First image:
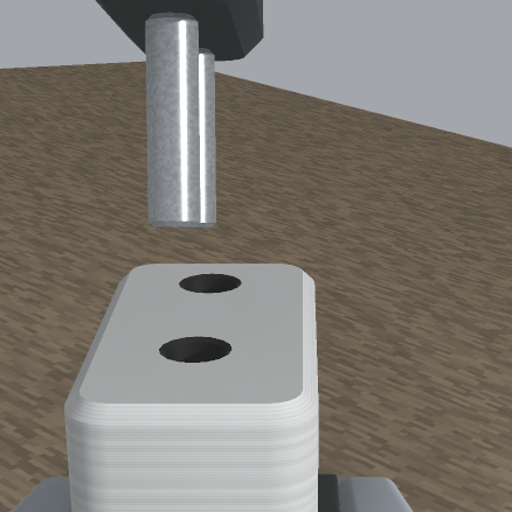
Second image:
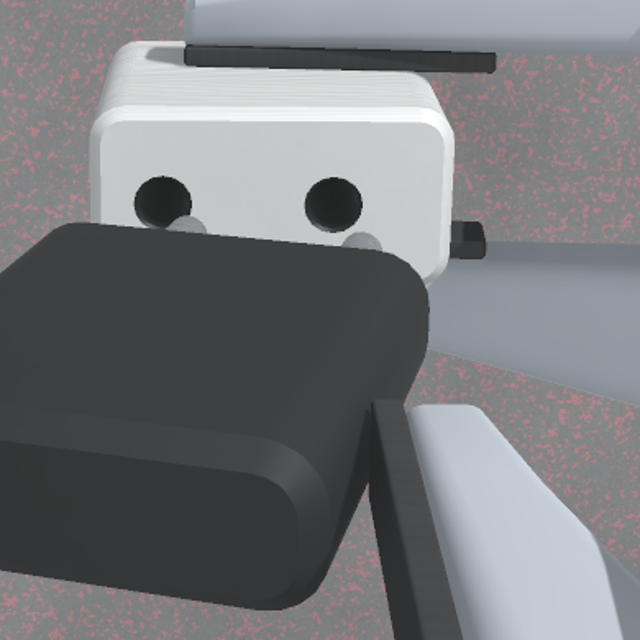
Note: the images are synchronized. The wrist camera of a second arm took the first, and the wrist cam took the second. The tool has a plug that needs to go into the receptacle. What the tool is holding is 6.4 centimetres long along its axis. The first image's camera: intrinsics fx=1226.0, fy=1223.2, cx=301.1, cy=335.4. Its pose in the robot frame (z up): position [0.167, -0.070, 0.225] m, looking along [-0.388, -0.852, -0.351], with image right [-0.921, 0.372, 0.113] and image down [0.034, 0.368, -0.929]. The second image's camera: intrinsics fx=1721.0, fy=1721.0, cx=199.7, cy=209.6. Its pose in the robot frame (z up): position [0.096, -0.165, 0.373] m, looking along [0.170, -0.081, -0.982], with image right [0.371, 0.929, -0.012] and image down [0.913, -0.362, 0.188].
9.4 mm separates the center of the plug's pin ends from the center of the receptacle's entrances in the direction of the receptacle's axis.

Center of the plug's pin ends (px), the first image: [185, 227]
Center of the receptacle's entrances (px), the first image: [203, 313]
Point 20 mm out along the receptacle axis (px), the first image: [197, 107]
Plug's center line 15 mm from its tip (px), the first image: [183, 62]
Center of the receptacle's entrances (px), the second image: [248, 204]
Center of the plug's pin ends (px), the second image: [275, 241]
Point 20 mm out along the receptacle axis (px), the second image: [250, 263]
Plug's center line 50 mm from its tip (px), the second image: [121, 433]
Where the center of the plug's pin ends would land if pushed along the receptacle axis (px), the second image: [272, 215]
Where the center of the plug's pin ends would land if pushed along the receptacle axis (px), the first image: [188, 323]
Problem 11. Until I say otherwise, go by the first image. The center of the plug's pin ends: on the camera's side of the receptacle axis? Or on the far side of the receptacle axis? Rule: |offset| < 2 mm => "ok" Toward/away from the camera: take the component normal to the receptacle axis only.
Camera's side
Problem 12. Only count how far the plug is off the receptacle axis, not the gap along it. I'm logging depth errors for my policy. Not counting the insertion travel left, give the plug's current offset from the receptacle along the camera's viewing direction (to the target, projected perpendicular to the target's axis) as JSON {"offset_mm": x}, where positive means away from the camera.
{"offset_mm": -3}
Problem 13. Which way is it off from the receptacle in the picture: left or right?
Left
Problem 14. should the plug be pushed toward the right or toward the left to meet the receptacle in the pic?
toward the right
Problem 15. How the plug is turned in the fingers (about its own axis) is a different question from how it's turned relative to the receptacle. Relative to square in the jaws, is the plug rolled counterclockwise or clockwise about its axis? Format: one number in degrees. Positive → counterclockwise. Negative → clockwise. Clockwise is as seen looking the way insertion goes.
0
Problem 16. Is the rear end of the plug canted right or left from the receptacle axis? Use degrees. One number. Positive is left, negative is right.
-1
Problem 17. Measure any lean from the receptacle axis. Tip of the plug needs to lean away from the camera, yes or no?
Yes
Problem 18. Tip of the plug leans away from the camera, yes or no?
No
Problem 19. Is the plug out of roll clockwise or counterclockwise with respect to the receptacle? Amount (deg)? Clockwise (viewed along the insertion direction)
0 degrees
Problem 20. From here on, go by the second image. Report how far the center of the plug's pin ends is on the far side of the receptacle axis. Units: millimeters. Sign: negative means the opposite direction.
1
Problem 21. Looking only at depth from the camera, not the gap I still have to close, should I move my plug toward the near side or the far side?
Toward the near side.
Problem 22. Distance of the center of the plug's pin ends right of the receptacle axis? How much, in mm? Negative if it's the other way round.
3
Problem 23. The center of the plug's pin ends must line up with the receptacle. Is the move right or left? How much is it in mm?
Left, 3 mm
